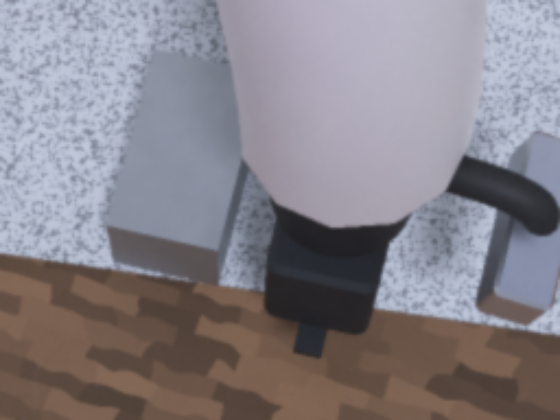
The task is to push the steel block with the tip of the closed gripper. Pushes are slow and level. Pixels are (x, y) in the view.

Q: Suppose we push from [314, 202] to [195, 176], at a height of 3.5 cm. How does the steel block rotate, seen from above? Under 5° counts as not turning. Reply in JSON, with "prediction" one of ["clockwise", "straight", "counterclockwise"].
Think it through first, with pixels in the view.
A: In the view, it goes mostly left.
The center of mass is at [187, 169]. Projected to the push's height, it's at [186, 156].
The push's line passes below the center of mass.
Pushing left, below the center of mass, turns it clockwise.
Answer: {"prediction": "clockwise"}
